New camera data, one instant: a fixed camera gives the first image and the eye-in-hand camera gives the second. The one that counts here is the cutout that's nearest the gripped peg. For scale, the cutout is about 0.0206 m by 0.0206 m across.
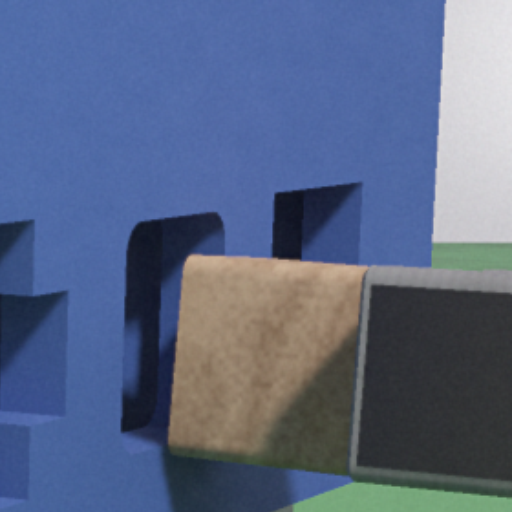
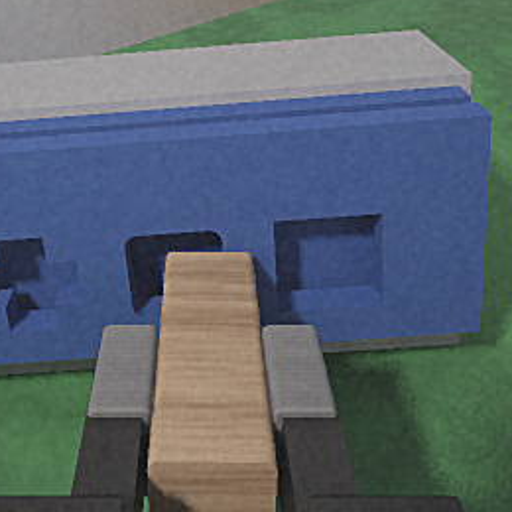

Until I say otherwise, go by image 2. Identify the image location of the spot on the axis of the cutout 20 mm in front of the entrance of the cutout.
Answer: [173, 346]
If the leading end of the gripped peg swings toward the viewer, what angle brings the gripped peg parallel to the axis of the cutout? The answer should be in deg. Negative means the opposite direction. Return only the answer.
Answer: -1
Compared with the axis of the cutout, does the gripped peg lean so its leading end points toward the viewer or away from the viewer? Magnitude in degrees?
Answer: toward, 1 degree
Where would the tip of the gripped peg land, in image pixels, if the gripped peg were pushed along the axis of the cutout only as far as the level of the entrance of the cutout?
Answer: [209, 283]
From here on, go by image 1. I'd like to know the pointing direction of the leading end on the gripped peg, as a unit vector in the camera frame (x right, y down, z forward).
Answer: [-0.85, -0.15, 0.50]
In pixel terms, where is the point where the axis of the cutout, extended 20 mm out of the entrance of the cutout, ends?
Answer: [382, 346]
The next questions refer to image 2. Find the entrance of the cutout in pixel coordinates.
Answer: [176, 275]
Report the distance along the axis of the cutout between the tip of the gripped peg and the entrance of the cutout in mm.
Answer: 1.4 mm
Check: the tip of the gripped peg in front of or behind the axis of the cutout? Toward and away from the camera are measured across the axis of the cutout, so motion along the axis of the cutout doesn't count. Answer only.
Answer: behind
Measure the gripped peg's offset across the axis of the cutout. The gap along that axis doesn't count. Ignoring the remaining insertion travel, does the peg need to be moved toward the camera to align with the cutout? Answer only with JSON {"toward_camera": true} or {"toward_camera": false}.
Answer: {"toward_camera": true}
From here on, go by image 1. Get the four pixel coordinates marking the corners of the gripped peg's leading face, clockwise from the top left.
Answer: [184, 254], [267, 258], [249, 447], [166, 456]
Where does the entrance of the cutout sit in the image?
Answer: [174, 330]
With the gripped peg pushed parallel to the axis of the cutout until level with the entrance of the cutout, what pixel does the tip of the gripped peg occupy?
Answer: [204, 353]
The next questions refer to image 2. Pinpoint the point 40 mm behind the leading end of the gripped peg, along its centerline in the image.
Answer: [211, 468]
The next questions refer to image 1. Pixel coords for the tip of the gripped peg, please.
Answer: [218, 354]
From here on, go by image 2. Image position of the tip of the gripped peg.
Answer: [209, 287]
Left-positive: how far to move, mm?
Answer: 7.0 mm
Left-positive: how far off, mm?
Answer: -7.0 mm
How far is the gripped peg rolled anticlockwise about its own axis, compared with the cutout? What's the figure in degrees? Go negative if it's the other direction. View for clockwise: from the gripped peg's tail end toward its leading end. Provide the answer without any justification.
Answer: -5
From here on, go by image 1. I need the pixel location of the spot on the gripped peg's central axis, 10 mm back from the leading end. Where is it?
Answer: [318, 364]
